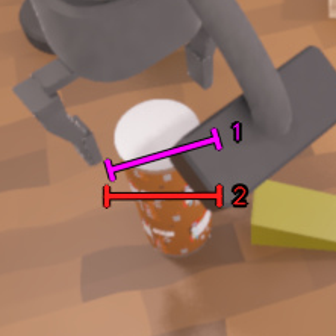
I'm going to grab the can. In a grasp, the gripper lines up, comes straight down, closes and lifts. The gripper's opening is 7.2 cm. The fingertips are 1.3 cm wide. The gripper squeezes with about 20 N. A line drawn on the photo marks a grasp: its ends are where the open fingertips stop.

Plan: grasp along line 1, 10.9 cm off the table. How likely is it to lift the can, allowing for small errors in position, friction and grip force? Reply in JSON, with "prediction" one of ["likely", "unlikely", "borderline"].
{"prediction": "likely"}
